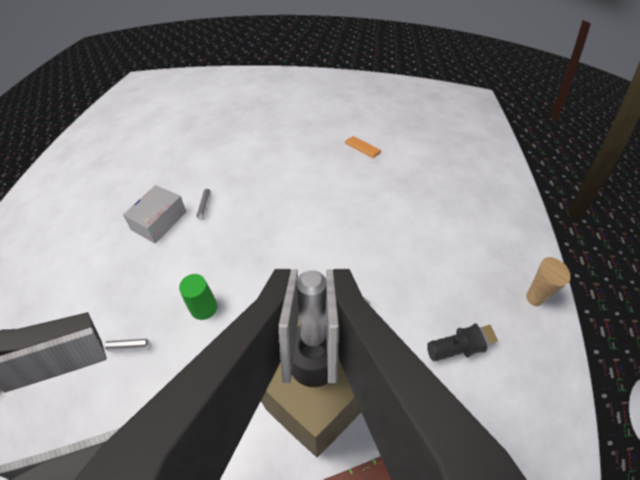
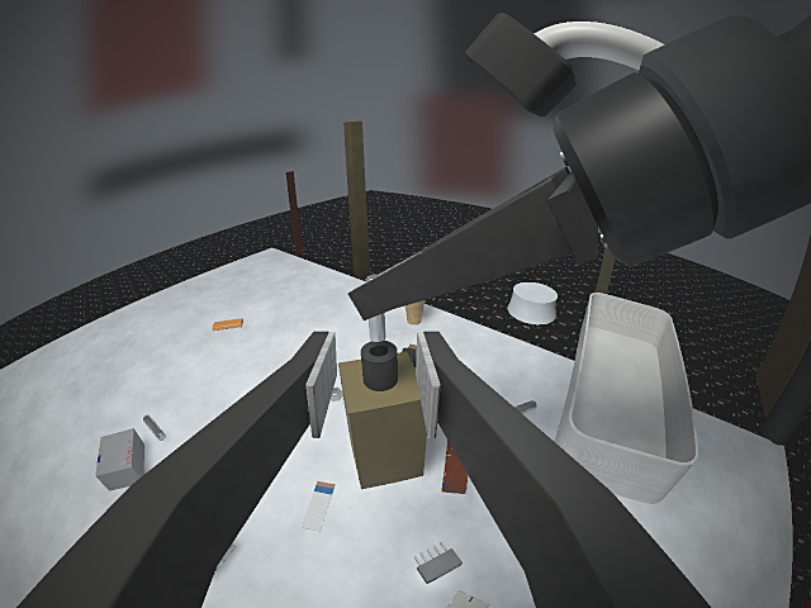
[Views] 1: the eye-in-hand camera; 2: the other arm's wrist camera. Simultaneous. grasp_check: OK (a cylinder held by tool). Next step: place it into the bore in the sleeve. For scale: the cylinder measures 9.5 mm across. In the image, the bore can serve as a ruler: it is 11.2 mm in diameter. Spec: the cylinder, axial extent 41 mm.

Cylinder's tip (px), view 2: (378, 339)
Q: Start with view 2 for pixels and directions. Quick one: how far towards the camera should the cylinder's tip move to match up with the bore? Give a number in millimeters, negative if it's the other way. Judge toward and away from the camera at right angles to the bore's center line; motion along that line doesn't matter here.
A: 0.5
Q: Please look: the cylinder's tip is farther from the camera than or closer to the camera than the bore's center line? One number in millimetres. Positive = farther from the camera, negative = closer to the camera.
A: 0.5
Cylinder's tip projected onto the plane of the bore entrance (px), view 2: (378, 349)
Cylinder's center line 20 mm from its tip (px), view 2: (376, 310)
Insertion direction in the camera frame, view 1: [0.00, 0.65, 0.76]
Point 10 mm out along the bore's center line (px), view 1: (312, 335)
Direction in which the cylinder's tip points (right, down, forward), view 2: [0.04, 0.88, 0.48]
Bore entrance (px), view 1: (312, 345)
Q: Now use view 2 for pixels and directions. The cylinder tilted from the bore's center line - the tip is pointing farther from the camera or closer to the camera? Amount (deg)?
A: 0°
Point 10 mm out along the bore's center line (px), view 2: (378, 336)
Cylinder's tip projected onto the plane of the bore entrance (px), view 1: (313, 344)
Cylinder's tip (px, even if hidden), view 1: (313, 337)
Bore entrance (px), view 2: (378, 350)
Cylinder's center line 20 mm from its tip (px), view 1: (312, 312)
